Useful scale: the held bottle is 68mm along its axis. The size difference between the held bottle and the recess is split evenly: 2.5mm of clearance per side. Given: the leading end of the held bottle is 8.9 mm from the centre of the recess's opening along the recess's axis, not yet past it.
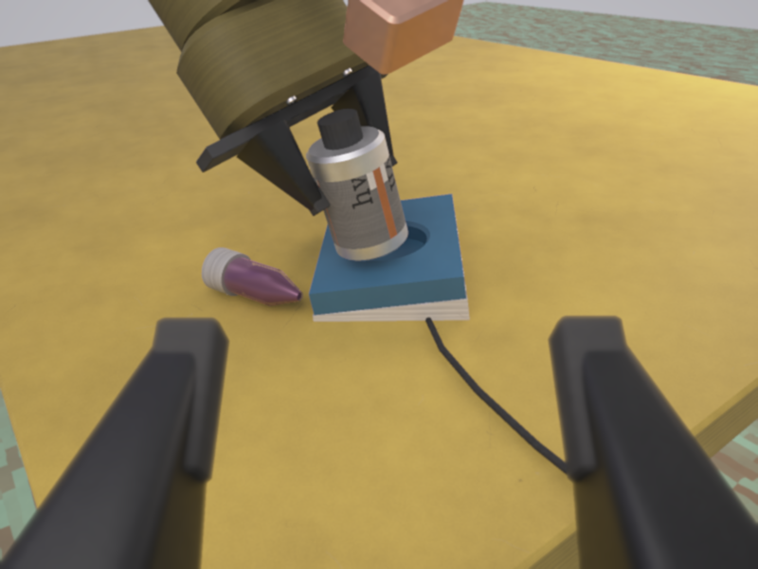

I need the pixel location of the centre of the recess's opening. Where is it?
(387, 239)
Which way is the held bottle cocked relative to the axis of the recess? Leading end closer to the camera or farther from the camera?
Farther
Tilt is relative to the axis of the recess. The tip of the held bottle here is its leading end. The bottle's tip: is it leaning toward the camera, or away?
away
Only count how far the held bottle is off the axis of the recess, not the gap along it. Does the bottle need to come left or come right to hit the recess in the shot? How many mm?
Right, 8 mm
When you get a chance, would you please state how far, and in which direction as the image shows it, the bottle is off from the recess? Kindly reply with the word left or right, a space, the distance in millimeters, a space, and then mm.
left 8 mm
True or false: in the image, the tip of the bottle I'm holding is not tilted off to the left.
True
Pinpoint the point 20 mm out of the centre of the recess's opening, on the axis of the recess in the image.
(381, 206)
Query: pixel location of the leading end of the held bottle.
(372, 242)
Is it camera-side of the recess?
Yes.
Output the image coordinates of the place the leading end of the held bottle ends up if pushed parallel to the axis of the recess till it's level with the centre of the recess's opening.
(375, 257)
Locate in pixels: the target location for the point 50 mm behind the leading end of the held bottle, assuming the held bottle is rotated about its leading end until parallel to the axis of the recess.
(355, 150)
